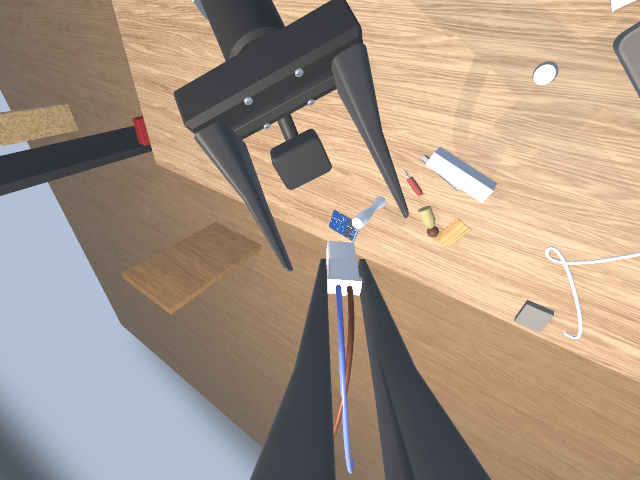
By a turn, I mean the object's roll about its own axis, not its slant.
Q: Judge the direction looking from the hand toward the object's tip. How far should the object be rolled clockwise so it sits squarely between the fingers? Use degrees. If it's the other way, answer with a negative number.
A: -5

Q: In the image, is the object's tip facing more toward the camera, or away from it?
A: Away
